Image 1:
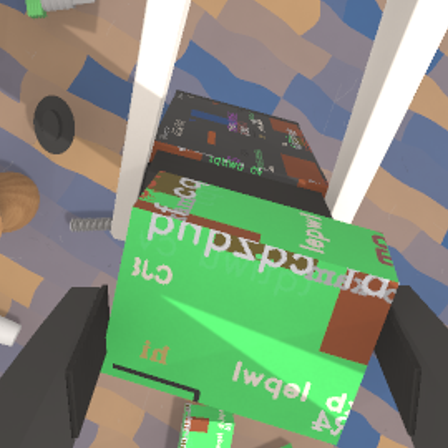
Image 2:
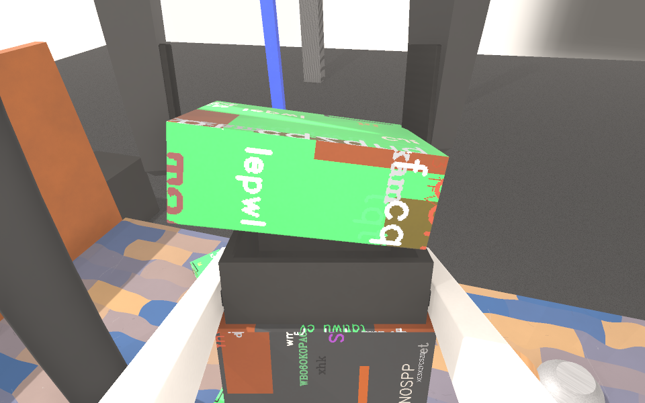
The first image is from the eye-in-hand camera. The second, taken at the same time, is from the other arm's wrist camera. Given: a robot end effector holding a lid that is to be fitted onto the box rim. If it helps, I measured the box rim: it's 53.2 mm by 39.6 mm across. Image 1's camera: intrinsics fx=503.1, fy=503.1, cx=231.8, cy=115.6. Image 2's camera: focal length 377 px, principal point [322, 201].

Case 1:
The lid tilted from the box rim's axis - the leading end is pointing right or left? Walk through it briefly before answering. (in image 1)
Leading end at [248, 275]
20 mm back along its center line: [239, 323]
If it were straight, that would be at [251, 323]
The difference has a component of 12.1 px left
At about 4.33 px/mm, that's 12.1 / 4.33 = 2.8 mm
Its rear end leans asin(2.8 / 20) = 8° that way, so its leading end points right
So: Right

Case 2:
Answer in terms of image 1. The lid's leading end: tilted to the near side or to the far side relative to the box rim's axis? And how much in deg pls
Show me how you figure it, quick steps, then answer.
If it were straight, the lid would be seen about 32° from end-on
It's seen about 33° from end-on
Its rear end leans 33 - 32 = 1° to the far side, so its leading end points to the near side
So: Near side, 1 degree

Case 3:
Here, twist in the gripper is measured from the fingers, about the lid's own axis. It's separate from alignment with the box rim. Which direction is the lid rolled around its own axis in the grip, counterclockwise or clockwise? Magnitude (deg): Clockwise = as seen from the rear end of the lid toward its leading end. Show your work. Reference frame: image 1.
Across its leading end, its midline runs from [144, 245] to [355, 306]
Square in the fingers, that would run from [142, 267] to [360, 283]
So it's rolled about 14° clockwise
So: Clockwise, 14 degrees

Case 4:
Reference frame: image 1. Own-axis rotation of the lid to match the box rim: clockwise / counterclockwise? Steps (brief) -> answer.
Across its leading end, its midline runs from [144, 245] to [355, 306]
Matched to the box rim, that would run from [144, 241] to [354, 310]
So it's rolled about 2° counterclockwise
So: Clockwise

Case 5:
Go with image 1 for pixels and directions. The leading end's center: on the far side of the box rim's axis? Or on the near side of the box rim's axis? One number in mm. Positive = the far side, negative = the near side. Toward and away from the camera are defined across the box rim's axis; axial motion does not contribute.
0.7

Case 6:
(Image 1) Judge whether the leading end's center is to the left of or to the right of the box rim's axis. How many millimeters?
Right, 7.0 mm

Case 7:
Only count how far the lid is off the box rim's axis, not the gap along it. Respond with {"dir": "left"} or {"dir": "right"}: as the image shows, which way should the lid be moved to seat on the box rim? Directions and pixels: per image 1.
{"dir": "left"}
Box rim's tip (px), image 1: [222, 257]
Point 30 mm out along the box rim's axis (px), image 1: [221, 326]
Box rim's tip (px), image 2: [325, 226]
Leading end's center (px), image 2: [301, 202]
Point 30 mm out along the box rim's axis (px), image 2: [325, 125]
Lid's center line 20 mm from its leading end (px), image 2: [309, 132]
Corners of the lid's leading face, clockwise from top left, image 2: [214, 169], [386, 189], [425, 250], [167, 223]
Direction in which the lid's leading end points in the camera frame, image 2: [-0.13, 0.93, 0.34]
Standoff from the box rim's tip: 8.3 mm
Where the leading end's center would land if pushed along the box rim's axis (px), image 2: [301, 229]
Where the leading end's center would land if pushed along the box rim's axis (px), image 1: [247, 259]

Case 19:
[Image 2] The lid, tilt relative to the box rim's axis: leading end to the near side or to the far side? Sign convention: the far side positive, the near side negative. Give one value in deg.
-2
